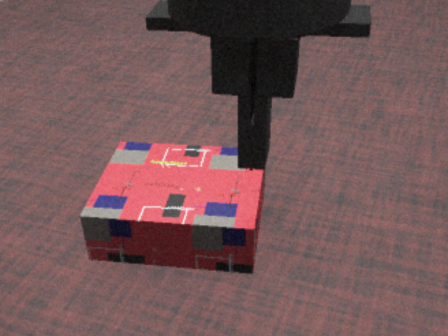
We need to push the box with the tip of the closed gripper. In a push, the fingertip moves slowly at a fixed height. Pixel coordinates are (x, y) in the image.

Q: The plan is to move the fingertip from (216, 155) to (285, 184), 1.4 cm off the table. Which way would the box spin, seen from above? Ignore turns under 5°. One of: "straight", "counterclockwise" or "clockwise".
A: clockwise
